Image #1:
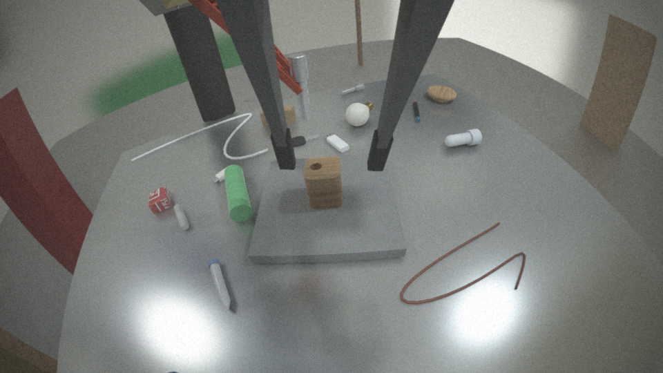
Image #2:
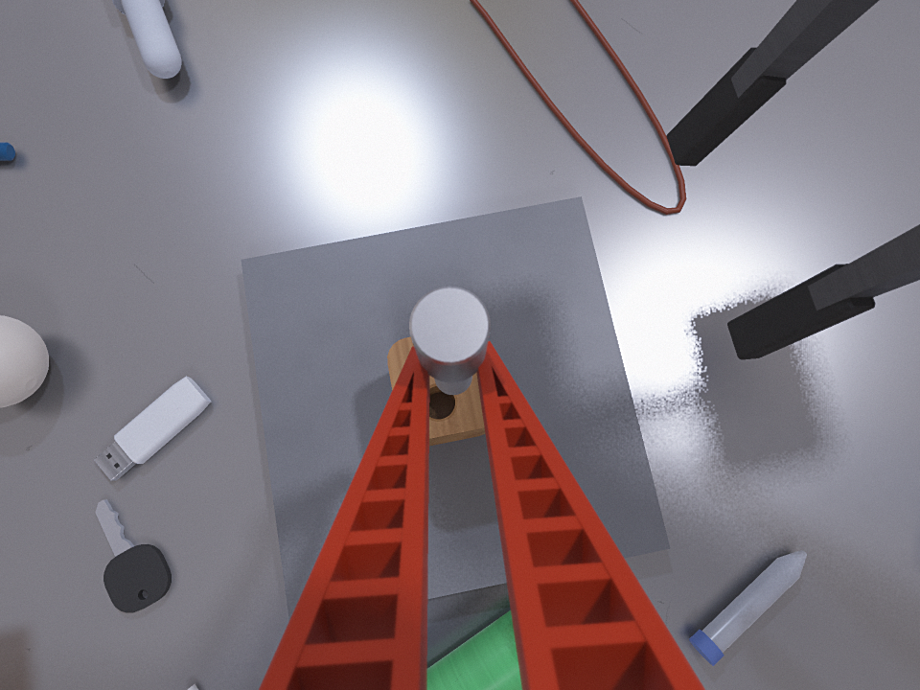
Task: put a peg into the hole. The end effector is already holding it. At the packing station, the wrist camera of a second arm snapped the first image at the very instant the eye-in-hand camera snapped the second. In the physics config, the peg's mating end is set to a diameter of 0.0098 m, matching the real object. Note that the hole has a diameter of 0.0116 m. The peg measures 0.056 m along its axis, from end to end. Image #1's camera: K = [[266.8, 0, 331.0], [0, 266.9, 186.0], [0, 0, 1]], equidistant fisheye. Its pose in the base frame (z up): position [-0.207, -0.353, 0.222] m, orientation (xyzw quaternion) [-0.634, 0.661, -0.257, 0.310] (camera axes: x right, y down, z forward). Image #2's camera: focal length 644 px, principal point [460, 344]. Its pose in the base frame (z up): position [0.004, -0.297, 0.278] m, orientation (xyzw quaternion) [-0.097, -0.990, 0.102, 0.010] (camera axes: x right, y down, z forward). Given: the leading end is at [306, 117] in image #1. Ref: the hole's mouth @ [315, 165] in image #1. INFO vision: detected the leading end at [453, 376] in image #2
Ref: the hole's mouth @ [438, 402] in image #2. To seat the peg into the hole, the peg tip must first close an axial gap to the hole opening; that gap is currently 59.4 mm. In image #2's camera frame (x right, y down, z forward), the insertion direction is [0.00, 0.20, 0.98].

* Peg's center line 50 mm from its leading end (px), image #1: [297, 62]
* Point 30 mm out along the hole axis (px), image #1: [312, 141]
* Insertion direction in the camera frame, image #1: [0.08, 0.73, 0.68]
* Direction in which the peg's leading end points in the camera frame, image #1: [0.08, 0.73, 0.68]
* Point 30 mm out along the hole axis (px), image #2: [435, 390]
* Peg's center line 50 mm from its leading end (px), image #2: [450, 332]
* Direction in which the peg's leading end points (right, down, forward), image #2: [0.00, 0.20, 0.98]
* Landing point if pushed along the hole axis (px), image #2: [455, 402]
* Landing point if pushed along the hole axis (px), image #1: [314, 169]

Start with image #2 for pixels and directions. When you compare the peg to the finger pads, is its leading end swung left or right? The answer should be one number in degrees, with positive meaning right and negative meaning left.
0

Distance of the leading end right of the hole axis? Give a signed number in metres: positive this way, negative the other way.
0.0058

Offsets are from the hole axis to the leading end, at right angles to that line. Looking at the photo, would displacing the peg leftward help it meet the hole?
Yes

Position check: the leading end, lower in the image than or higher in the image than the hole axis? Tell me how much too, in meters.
Lower, 0.0002 m
